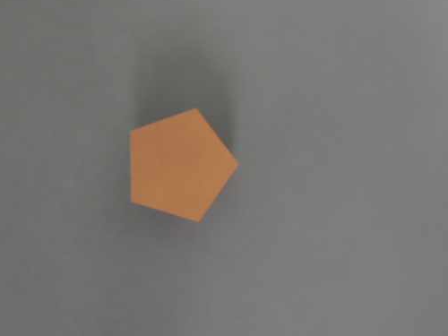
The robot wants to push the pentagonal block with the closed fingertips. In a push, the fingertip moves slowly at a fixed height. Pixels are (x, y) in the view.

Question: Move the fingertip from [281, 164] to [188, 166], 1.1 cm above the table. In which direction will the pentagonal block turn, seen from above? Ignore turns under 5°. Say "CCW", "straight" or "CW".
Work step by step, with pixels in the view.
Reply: In the view, it goes mostly left.
The center of mass is at [179, 165].
The push's line passes through the center of mass.
Pushing left, through the center of mass, slides it with almost no turn.
Answer: straight
